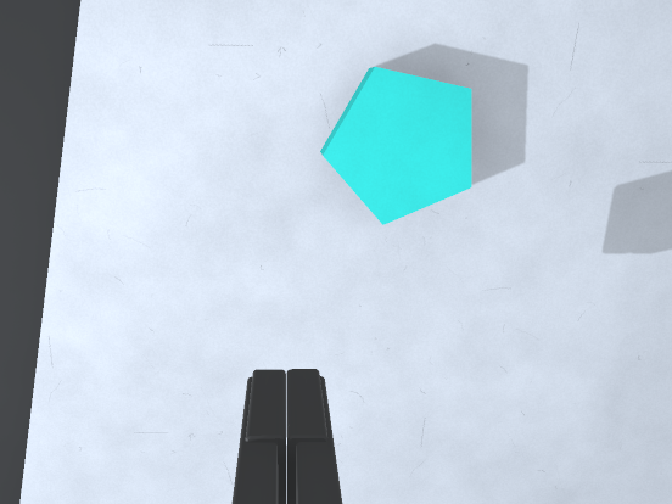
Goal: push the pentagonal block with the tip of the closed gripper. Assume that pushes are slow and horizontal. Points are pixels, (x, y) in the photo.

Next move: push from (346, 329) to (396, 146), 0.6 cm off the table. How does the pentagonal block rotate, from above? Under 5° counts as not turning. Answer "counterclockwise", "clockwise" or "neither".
neither
